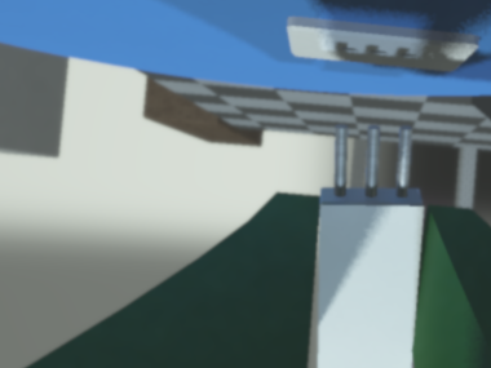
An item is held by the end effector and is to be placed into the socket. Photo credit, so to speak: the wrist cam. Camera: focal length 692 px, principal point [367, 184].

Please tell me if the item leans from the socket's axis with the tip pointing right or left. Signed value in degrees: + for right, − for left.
-2
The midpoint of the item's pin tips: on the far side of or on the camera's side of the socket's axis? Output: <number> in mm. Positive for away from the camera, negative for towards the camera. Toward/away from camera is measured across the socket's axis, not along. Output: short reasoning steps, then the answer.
Tip at [373, 127], socket at [378, 52]
Gap along the axis ≈ 9.6 mm
Pushed straight in, it lands at [381, 39]
Its miss has a component of 13.2 px towards the camera
Scale that way ≈ 2.03 px/mm
Offset = 13.2 / 2.03 = 6.5 mm
Answer: -6.5
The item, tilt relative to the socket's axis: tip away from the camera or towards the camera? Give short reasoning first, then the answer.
If it were straight, the item would be seen about 83° from end-on
It's seen about 109° from end-on
Its rear end leans 109 - 83 = 26° away from the camera, so its tip points towards the camera
Answer: towards
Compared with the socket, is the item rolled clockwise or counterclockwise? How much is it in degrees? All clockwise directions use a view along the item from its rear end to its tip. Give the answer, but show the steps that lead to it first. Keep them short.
Across its tip, its midline runs from [335, 126] to [411, 128]
Matched to the socket, that would run from [335, 126] to [411, 128]
So it's rolled about 0°
Answer: 0°
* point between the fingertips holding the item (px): [366, 263]
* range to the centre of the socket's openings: 8.3 cm
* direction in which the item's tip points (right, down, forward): [0.04, -0.92, -0.40]
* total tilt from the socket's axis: 25°
